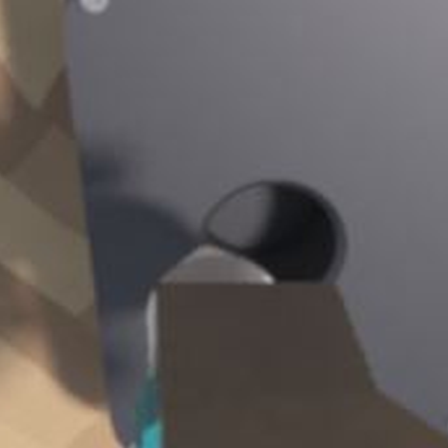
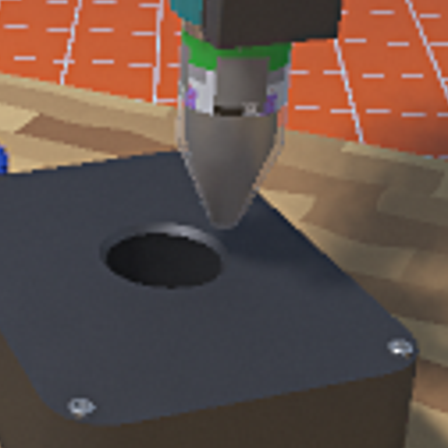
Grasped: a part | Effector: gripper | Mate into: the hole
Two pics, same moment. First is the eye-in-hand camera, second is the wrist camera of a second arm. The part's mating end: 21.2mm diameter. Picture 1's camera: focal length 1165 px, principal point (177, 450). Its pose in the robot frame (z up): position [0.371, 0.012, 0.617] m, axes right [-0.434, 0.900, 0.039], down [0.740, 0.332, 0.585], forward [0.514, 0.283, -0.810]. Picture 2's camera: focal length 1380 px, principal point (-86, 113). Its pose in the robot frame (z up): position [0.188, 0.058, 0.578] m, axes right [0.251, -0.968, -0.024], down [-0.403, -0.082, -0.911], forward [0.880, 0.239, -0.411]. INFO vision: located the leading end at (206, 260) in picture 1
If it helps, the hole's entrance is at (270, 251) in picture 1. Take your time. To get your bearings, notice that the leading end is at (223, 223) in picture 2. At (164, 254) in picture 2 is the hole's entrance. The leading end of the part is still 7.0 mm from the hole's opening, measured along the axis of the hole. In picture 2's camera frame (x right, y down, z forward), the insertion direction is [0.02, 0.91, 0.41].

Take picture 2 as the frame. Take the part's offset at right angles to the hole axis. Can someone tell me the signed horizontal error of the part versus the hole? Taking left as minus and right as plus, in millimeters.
+12 mm

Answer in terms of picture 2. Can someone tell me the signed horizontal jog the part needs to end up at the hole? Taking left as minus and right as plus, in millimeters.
-12 mm

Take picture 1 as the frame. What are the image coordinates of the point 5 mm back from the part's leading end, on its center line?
(208, 274)

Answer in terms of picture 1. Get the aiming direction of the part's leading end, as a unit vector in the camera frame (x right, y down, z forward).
[-0.04, -0.59, 0.81]

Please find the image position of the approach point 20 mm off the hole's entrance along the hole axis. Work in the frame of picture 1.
(283, 306)

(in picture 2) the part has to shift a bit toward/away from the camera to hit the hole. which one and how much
toward, 3 mm

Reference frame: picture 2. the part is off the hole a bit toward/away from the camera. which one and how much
away, 3 mm

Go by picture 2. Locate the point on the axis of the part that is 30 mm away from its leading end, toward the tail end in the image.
(232, 91)

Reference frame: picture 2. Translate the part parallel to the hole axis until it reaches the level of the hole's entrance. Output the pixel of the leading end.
(221, 252)

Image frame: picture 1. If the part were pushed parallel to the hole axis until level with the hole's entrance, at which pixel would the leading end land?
(204, 242)

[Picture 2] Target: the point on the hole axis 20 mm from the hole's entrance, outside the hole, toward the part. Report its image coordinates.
(169, 169)

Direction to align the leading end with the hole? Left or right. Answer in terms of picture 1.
right

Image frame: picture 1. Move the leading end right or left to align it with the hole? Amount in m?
right, 0.011 m

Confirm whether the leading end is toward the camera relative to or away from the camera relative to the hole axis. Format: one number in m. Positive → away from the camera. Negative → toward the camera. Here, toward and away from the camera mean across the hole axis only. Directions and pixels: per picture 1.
-0.004

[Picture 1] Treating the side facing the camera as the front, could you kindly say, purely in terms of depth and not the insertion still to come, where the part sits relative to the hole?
In front of it
